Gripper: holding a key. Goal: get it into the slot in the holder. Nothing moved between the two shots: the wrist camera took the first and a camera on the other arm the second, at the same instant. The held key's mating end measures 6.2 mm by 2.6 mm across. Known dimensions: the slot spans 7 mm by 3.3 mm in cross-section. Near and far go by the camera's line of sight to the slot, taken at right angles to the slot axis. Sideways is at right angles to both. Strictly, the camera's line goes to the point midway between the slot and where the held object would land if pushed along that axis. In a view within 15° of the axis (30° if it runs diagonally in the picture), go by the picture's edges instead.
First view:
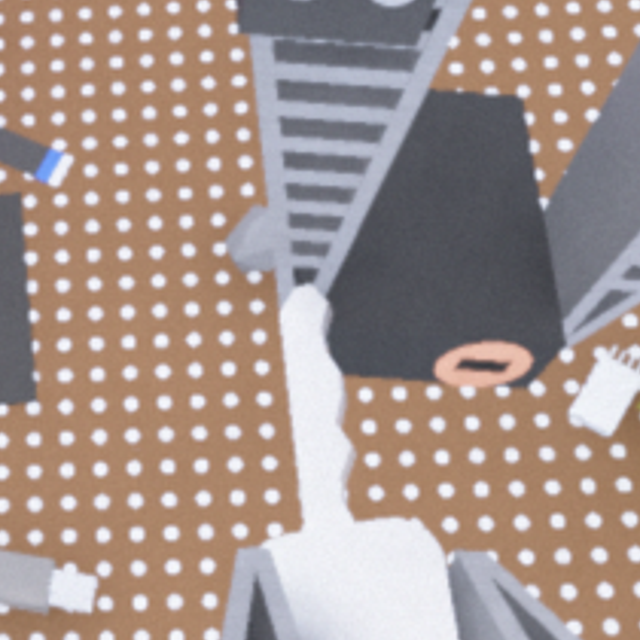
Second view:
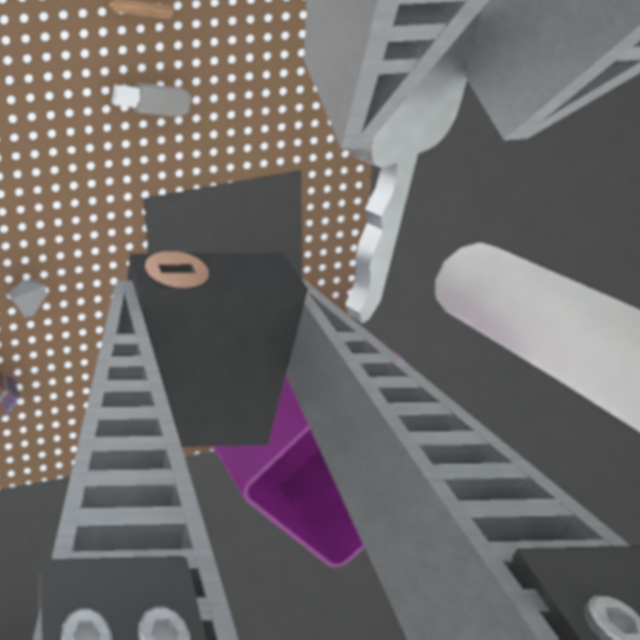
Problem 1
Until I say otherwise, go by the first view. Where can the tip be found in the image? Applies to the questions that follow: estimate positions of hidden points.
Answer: (305, 291)

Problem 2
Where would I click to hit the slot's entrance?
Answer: (482, 365)

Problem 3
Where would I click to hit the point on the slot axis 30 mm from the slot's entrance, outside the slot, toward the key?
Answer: (512, 578)

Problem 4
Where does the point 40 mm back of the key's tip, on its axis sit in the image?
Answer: (346, 609)

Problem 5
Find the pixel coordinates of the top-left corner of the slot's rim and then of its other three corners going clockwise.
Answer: (461, 357), (513, 361), (503, 373), (452, 369)

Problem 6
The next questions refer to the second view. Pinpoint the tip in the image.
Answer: (358, 316)

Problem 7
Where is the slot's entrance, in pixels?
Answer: (176, 268)

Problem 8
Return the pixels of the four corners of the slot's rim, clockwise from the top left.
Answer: (157, 264), (191, 263), (196, 273), (160, 273)

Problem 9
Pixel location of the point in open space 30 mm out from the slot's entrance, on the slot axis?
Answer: (196, 127)

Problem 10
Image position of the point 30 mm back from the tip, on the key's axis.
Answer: (396, 161)

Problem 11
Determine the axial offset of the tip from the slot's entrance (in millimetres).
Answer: 0.9 mm

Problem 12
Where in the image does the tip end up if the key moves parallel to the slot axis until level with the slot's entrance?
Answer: (357, 320)

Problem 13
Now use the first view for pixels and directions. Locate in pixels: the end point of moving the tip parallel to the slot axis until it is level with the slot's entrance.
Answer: (305, 285)

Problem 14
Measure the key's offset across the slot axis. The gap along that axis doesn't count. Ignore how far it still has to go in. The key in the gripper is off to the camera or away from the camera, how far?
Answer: To the camera, 24.9 mm.

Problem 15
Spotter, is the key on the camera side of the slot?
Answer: Yes

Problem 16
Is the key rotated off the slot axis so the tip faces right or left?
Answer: left

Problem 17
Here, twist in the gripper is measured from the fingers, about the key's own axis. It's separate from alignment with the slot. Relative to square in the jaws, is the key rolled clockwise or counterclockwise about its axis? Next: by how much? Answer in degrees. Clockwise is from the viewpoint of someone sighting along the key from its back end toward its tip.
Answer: counterclockwise, 29°

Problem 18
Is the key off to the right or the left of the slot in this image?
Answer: The left

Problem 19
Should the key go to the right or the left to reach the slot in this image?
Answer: The right

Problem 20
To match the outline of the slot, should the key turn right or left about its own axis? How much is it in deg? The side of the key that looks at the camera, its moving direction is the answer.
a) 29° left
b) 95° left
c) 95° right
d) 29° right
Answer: d
